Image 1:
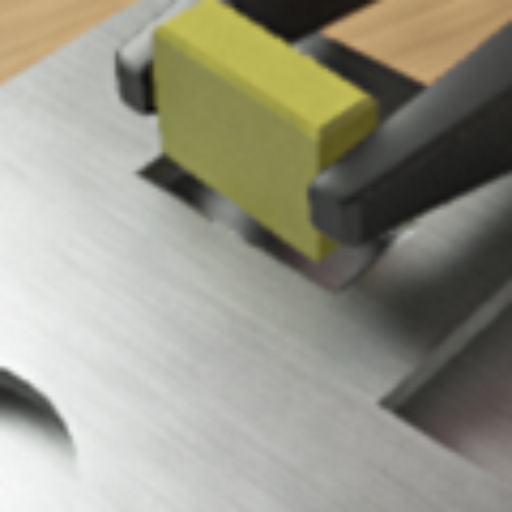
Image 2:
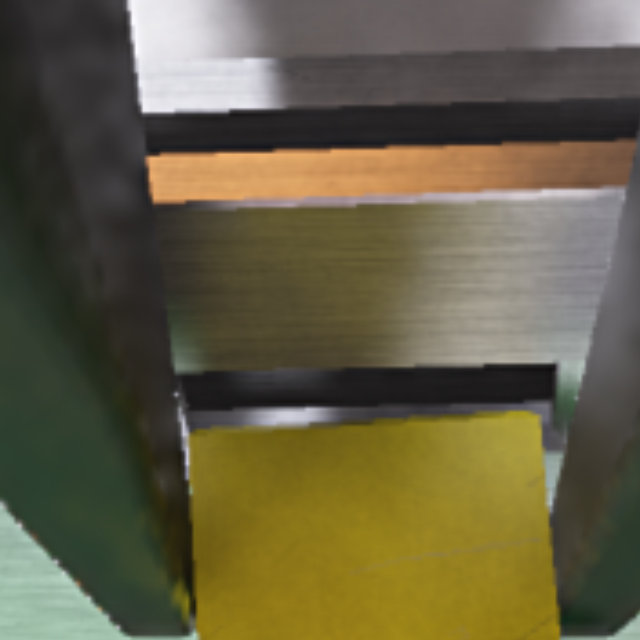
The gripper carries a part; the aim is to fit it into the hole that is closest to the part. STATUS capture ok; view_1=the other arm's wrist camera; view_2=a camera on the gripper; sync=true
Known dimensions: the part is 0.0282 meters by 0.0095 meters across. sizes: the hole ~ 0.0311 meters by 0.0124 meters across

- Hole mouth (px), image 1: [273, 198]
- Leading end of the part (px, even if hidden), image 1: [263, 191]
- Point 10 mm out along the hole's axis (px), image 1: [268, 137]
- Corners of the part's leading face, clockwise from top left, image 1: [170, 155], [214, 127], [361, 228], [317, 261]
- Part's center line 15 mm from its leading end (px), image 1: [261, 99]
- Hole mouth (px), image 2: [366, 414]
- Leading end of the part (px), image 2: [361, 441]
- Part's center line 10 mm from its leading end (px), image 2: [369, 554]
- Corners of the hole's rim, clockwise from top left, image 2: [168, 383], [562, 373], [552, 443], [187, 452]
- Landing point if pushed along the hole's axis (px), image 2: [361, 421]
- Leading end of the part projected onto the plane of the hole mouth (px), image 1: [264, 201]
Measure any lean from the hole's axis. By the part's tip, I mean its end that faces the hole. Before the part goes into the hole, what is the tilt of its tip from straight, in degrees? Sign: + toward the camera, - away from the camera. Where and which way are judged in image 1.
-2°
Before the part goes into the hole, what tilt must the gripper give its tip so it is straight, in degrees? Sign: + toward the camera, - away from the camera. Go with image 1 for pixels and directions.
+2°
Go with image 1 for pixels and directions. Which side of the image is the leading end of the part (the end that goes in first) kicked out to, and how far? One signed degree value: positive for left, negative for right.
2°
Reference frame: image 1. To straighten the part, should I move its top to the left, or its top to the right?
Top to the left
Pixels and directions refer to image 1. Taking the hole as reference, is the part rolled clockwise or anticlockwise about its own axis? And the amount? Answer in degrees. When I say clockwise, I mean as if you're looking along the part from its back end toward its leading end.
3° clockwise
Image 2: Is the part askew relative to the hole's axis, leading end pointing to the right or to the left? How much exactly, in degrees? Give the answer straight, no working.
3° left
